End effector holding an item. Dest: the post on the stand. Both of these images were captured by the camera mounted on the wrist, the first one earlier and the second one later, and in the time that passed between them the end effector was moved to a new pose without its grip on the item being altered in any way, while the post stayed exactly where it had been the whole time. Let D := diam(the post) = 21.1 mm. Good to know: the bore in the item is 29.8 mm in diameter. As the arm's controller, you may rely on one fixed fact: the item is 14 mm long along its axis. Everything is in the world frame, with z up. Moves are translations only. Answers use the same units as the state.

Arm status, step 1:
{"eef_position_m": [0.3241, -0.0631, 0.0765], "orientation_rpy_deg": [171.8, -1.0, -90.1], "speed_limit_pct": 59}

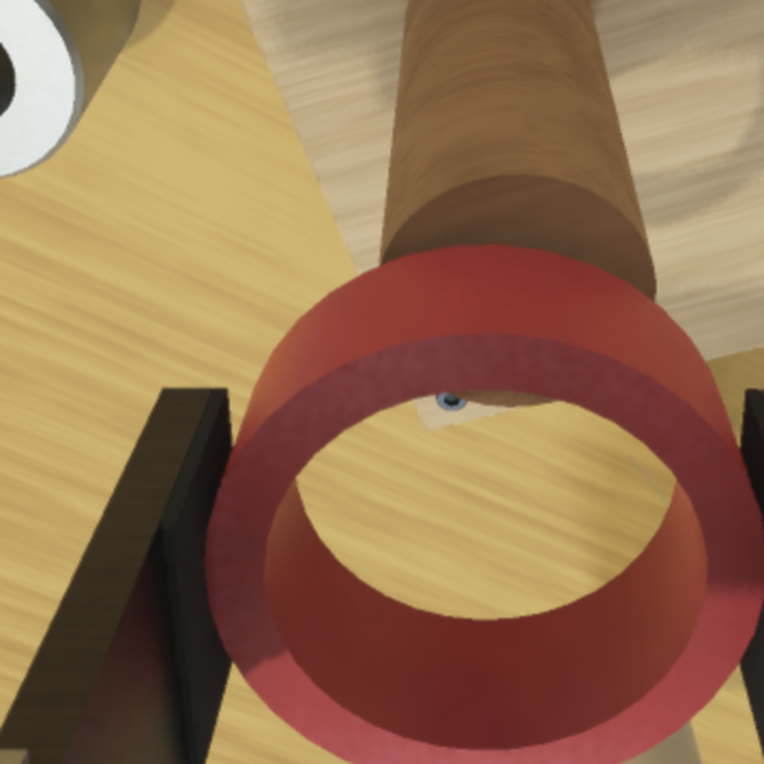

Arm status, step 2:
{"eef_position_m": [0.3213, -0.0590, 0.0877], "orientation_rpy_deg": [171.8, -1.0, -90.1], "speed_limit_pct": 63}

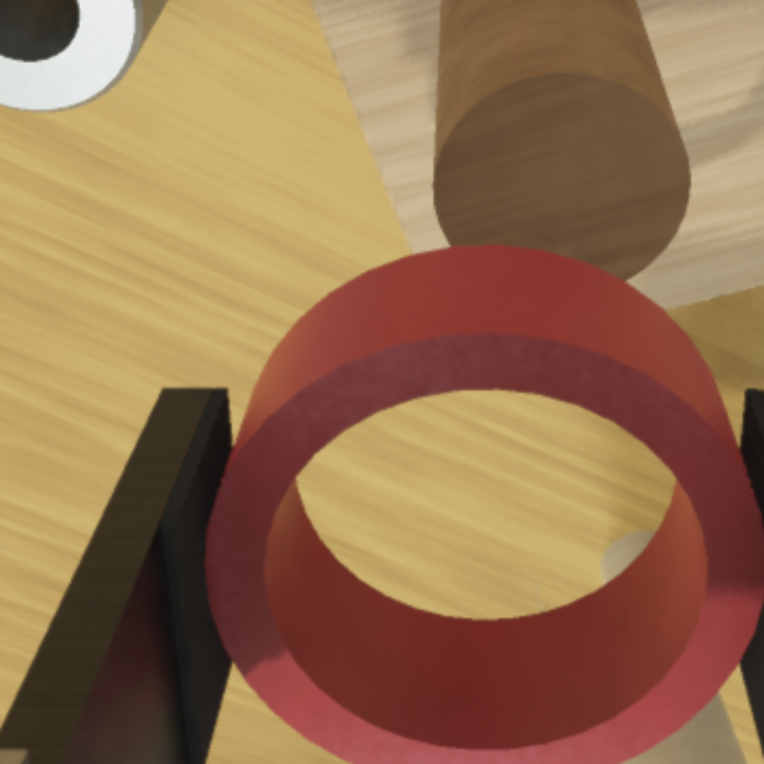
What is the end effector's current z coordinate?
0.0877 m
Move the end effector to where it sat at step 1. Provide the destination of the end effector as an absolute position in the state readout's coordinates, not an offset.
[0.3241, -0.0631, 0.0765]
